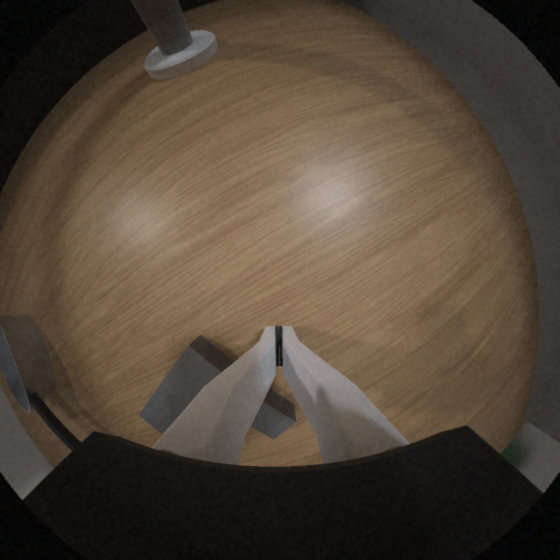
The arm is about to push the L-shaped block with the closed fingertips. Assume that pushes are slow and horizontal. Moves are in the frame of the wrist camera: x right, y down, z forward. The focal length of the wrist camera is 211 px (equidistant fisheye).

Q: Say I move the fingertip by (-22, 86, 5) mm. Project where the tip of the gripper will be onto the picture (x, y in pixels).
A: (252, 433)

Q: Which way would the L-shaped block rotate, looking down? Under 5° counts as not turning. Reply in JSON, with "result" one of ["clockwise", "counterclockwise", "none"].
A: {"result": "clockwise"}

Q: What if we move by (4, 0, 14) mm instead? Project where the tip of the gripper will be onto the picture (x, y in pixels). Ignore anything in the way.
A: (283, 336)
